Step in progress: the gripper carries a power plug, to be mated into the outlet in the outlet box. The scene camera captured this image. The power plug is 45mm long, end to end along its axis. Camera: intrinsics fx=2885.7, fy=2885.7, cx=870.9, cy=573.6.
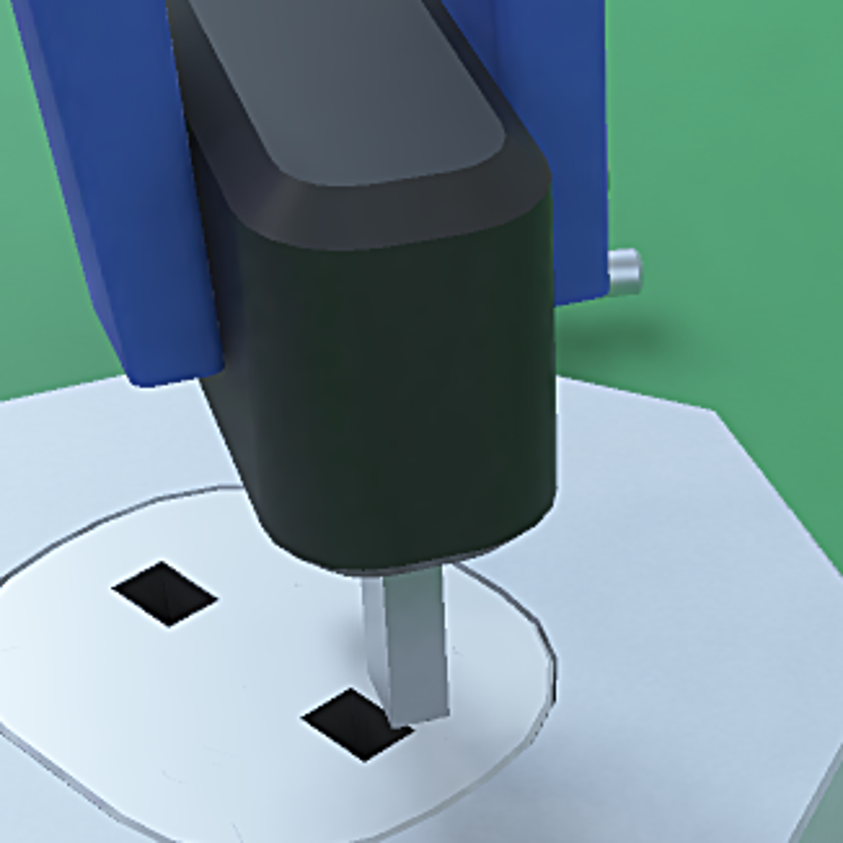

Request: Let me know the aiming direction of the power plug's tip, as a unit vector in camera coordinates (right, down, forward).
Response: [-0.05, 0.79, 0.61]
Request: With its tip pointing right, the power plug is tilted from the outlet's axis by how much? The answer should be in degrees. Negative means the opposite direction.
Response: -1
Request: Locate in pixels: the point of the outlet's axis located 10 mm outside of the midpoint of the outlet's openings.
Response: (244, 547)
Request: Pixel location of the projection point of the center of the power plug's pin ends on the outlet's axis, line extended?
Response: (250, 594)
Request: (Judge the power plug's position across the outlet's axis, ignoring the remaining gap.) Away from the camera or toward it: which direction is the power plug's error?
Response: Toward the camera.
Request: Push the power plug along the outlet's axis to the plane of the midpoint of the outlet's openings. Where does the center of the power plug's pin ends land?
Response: (371, 670)
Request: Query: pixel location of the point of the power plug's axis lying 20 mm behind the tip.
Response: (349, 373)
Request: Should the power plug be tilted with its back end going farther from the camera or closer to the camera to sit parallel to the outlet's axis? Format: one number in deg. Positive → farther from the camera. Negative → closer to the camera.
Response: 0
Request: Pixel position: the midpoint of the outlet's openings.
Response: (258, 657)
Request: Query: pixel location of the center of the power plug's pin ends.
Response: (365, 606)
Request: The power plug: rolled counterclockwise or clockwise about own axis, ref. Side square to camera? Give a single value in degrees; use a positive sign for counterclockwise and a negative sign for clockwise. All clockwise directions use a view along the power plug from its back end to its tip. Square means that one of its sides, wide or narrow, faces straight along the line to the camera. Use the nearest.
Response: 13
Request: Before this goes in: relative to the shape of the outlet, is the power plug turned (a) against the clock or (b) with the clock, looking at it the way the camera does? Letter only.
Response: b
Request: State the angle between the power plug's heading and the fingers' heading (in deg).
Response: 10
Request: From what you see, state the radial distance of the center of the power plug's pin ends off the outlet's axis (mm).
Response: 8.5
